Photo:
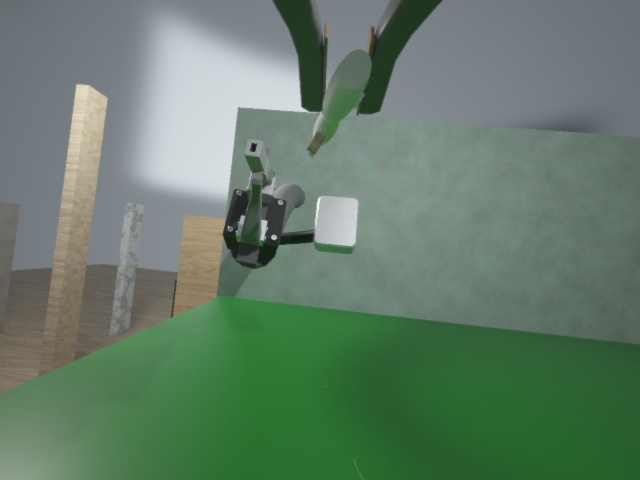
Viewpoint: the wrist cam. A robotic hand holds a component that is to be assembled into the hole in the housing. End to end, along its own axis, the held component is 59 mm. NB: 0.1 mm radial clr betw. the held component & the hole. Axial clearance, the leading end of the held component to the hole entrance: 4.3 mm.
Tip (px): (312, 152)
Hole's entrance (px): (253, 147)
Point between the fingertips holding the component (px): (340, 108)
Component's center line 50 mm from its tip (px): (344, 91)
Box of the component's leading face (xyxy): [308, 146, 317, 158]
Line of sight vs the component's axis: 22 deg
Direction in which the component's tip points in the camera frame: [-0.21, -0.01, 0.98]
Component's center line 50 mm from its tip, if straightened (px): (310, 39)
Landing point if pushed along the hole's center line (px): (313, 157)
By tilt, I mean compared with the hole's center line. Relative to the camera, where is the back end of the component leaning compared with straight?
Toward the camera
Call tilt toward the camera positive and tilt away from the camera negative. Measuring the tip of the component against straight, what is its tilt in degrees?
-21°
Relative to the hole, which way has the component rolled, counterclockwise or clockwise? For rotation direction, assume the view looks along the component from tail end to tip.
Clockwise
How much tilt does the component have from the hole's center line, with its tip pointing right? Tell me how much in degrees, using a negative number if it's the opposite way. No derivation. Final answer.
-7
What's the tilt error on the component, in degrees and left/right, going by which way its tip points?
7° left
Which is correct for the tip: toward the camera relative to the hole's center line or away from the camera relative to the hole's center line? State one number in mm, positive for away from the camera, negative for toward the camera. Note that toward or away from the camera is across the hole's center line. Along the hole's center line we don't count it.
-12.3
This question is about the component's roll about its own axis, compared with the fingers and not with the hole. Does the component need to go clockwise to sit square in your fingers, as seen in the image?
No
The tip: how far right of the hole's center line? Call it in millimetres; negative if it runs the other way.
28.9
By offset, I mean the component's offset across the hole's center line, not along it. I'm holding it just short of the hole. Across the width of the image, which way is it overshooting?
To the right.
